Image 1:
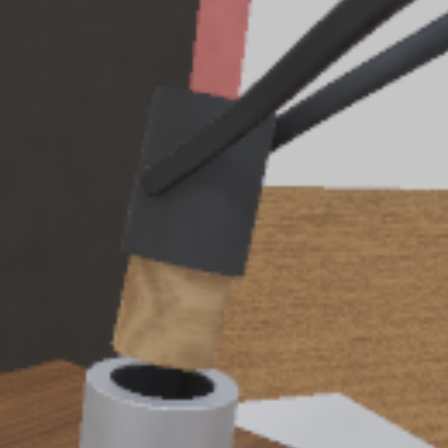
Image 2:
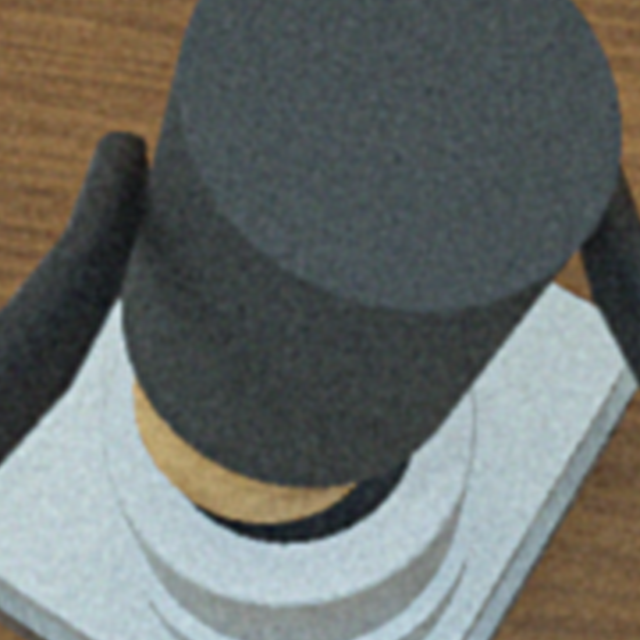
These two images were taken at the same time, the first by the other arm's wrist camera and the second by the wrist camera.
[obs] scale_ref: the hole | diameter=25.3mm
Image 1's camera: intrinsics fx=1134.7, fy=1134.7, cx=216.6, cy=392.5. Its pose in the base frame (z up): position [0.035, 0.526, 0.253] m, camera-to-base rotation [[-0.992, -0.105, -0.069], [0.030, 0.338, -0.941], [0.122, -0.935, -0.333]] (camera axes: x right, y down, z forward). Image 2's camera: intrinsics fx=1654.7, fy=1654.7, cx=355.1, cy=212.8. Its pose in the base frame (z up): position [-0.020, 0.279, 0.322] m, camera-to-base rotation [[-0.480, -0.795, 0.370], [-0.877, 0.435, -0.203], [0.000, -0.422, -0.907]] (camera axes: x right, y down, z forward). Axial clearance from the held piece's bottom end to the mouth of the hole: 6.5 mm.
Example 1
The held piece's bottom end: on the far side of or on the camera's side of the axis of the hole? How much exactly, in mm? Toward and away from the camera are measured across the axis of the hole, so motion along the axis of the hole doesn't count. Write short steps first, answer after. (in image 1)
Image 1: lower end at [161, 358], hole at [163, 380]
Image 2: lower end at [259, 399], hole at [289, 416]
Let g be the gap along the axis, d the offset away from image 1's camera, and s the offset to the right in image 1
s ≈ -0.9 mm
In image 1 it looks 5.3 mm out along the axis: 0.94 g + 0.33 d = 5.3
In image 2 it looks -2.7 mm across the axis (right is positive): 0.94 d + 0.34 s = -2.7
Solving: g = 6.5 mm, d = -2.5 mm
=> 2.5 mm to the camera's side
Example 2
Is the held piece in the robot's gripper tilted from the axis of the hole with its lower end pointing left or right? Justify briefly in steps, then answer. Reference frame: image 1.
Lower end at [161, 358]
50 mm back along its center line: [205, 154]
If it were straight, that would be at [184, 153]
The difference has a component of 20.7 px right
At about 4.28 px/mm, that's 20.7 / 4.28 = 4.8 mm
Its back end leans asin(4.8 / 50) = 6° that way, so its lower end points left
=> Left
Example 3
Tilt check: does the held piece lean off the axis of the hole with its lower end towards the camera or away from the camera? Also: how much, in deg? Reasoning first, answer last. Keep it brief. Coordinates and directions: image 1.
If it were straight, the held piece would be seen about 72° from end-on
It's seen about 82° from end-on
Its back end leans 82 - 72 = 10° away from the camera, so its lower end points towards the camera
=> 10° towards
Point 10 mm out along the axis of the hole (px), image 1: [167, 342]
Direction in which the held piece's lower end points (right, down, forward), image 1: [-0.21, 0.96, 0.16]
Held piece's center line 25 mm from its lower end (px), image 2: [303, 307]
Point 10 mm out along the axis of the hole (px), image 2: [285, 383]
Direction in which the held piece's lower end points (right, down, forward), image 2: [-0.20, 0.41, 0.89]
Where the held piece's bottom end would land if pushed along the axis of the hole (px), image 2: [263, 419]
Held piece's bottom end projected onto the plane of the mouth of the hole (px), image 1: [159, 383]
